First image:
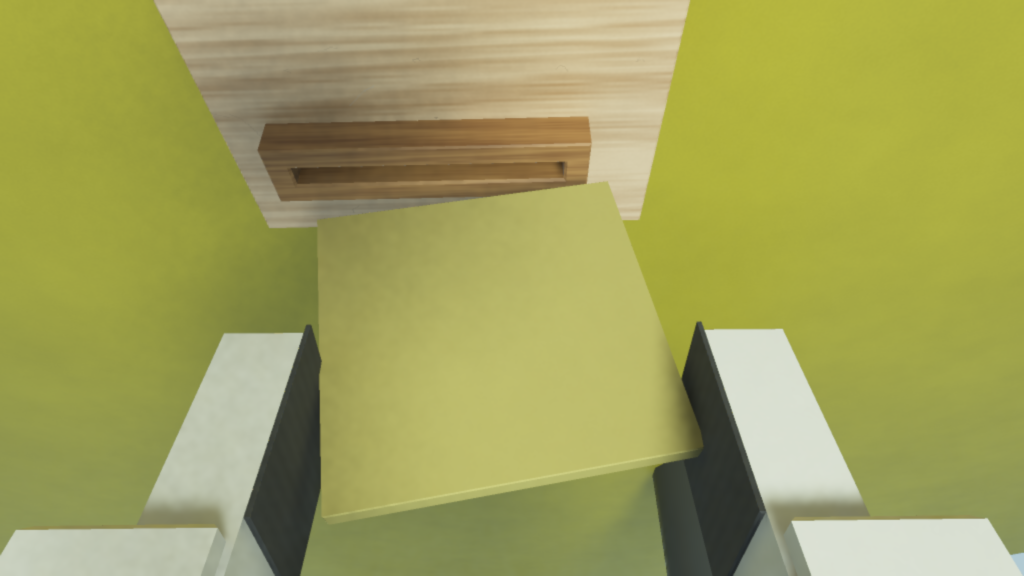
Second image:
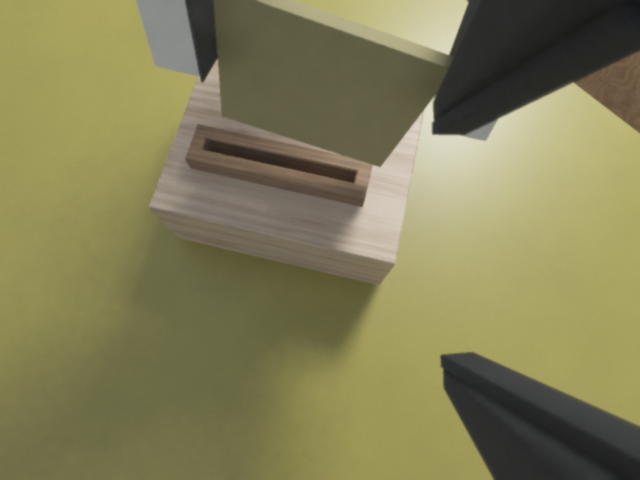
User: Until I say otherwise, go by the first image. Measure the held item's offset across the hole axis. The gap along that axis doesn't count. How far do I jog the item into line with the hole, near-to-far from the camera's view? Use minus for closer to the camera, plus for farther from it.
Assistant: +5.3 mm
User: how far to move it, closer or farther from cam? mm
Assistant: farther, 5.3 mm
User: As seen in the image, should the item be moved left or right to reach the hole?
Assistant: Left
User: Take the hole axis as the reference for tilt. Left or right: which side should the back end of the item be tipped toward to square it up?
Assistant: Left
